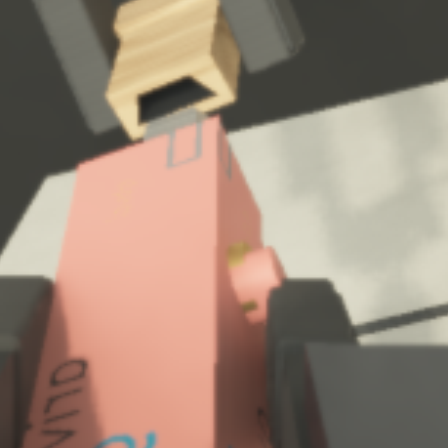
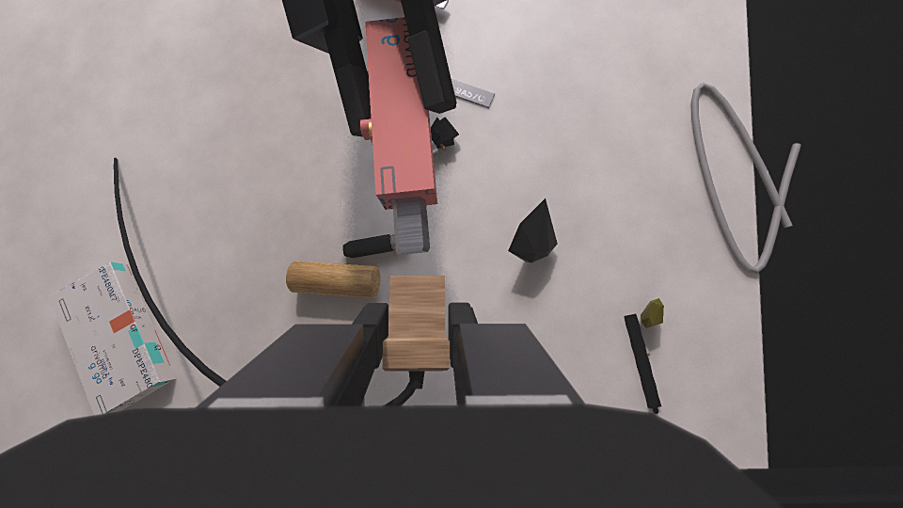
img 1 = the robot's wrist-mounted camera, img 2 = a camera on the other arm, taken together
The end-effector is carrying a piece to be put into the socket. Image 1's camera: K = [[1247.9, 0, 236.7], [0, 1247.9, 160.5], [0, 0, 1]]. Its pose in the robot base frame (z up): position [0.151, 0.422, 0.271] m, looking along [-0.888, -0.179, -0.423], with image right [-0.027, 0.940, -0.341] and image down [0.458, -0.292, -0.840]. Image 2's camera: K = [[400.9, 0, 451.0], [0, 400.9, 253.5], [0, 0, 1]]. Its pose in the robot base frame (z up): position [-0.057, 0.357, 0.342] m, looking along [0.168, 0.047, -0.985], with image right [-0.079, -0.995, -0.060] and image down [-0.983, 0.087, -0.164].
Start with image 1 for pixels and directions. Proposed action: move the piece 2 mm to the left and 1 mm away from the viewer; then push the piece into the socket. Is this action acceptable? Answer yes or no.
No. Swing the piece's tail end 2.9 deg to the left and 5.0 deg away from the viewer, pivoting on its tip. Roll it 4.4 deg anticlockwise, as seen from its tail end. Then make that move, and push it straight in.
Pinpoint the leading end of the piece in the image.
[176, 123]
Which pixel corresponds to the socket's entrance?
[170, 97]
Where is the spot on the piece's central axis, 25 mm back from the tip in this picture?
[170, 203]
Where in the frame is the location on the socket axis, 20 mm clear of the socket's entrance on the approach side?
[157, 163]
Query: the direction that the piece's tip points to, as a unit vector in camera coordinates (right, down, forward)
[-0.01, -0.49, 0.87]
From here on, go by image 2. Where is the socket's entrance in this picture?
[418, 278]
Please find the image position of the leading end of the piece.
[412, 252]
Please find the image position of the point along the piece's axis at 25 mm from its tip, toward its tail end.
[407, 190]
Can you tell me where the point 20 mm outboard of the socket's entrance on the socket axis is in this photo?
[419, 226]
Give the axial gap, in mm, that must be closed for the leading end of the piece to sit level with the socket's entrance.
10 mm
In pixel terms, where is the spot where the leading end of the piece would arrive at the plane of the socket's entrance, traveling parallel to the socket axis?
[412, 277]
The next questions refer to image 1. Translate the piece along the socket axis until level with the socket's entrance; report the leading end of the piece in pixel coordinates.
[181, 92]
